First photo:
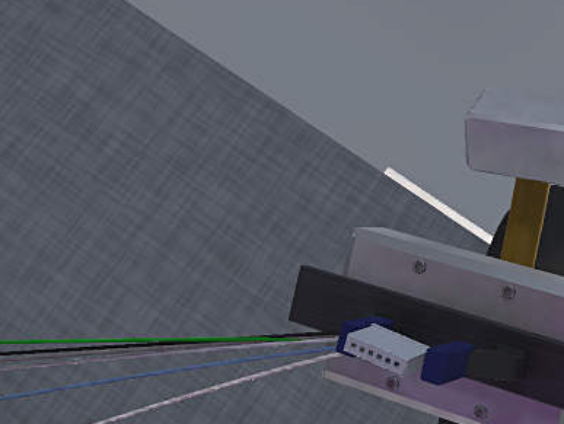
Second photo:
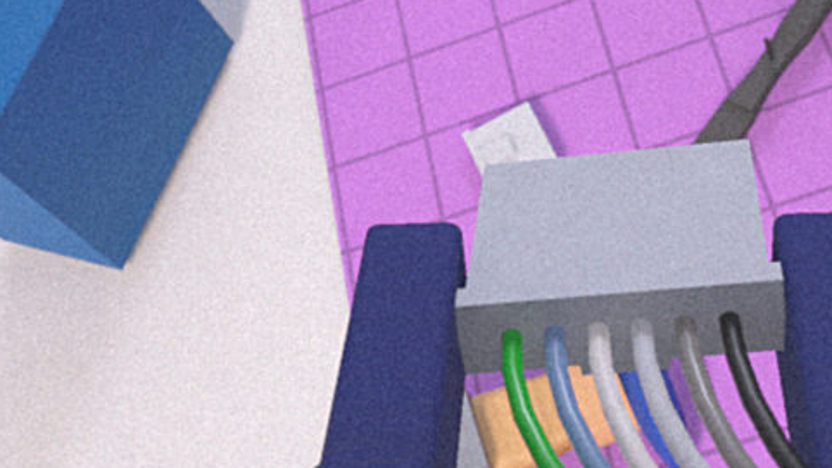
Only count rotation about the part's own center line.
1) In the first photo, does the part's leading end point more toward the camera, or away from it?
toward
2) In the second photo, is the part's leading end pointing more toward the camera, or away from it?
away
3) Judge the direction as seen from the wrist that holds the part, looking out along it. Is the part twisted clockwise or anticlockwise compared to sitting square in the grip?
anticlockwise
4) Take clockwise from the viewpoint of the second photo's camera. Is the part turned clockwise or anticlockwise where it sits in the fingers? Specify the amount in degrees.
anticlockwise, 5°
